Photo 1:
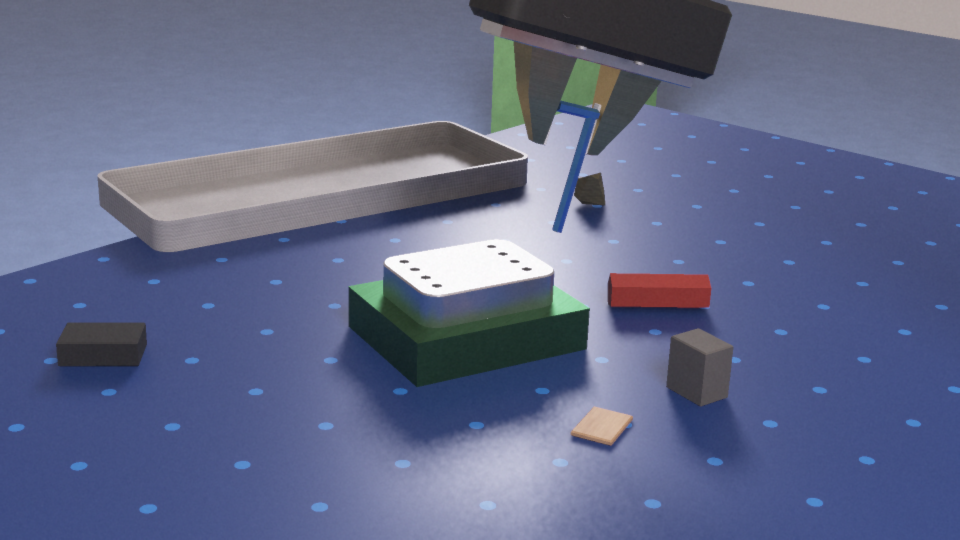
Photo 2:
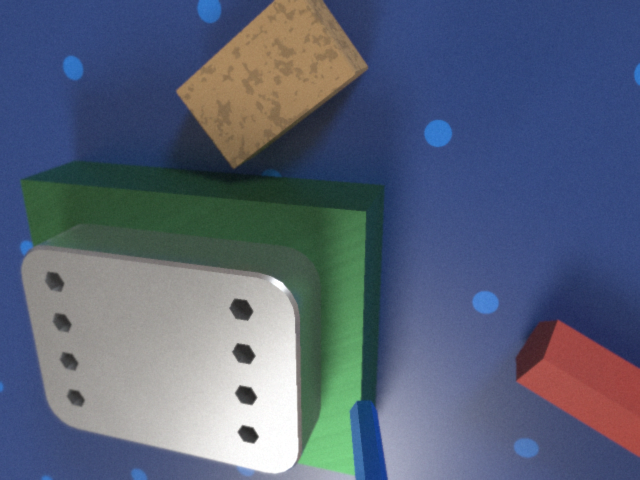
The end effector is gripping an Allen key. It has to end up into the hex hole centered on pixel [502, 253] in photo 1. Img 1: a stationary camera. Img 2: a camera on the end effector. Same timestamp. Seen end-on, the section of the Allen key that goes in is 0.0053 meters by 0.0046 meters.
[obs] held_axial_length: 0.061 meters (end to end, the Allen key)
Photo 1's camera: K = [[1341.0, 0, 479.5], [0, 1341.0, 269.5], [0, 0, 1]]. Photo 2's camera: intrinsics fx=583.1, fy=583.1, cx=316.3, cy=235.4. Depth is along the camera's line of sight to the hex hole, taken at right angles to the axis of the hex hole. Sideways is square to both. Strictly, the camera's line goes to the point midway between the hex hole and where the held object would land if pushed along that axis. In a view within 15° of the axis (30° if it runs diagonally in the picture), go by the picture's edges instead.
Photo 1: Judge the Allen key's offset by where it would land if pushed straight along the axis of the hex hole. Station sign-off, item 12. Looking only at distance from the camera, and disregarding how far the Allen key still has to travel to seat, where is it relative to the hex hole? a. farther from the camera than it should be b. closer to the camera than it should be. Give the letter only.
a
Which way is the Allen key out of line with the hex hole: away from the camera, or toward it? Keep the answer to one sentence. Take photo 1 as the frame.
It is out of line away from the camera.
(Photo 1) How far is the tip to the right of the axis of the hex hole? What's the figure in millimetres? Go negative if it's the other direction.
25.1
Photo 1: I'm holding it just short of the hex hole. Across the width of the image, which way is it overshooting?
To the right.
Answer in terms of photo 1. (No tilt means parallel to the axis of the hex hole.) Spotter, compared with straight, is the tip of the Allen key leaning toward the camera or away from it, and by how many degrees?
Toward the camera, 10.5°
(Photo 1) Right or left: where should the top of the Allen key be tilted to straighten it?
left
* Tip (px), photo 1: (556, 231)
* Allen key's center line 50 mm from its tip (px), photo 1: (586, 131)
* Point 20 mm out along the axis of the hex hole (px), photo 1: (504, 214)
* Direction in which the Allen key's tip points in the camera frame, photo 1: [-0.27, 0.94, 0.20]
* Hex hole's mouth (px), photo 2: (243, 353)
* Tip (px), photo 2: (363, 409)
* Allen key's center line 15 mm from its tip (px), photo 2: (370, 465)
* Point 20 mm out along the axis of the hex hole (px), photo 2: (200, 410)
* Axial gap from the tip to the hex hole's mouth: 7.9 mm
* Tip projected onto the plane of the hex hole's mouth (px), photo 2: (371, 386)
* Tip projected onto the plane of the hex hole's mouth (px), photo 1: (555, 246)
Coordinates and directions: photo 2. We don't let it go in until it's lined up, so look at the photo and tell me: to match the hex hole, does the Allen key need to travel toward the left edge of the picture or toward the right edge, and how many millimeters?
Toward the left edge, 26.7 mm
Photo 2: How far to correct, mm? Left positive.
26.7 mm
